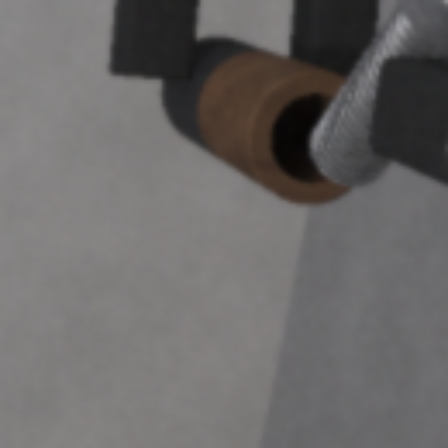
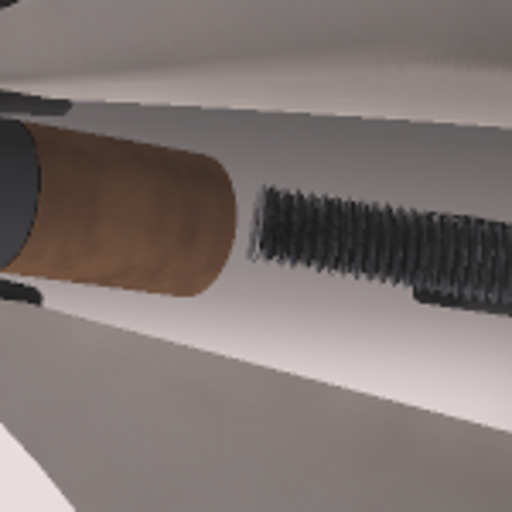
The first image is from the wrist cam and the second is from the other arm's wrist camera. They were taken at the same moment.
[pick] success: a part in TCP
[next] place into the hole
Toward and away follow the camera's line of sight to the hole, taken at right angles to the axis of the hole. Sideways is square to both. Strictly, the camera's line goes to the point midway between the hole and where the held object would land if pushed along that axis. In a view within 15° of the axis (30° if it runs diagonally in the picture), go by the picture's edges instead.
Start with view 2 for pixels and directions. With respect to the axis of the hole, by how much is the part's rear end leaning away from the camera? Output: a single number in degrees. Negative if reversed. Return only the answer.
-34
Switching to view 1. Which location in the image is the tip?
[348, 151]
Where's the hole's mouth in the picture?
[313, 138]
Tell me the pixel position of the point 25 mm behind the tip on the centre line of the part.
[442, 21]
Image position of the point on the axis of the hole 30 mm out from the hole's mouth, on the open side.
[416, 188]
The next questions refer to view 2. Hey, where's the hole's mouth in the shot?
[195, 226]
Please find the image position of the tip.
[254, 221]
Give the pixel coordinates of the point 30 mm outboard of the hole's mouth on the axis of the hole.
[418, 263]
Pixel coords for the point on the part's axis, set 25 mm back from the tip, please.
[500, 264]
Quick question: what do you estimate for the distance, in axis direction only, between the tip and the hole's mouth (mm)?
7.1 mm
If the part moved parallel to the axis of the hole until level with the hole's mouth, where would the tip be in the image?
[196, 211]
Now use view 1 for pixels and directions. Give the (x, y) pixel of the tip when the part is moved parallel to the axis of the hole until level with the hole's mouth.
[326, 141]
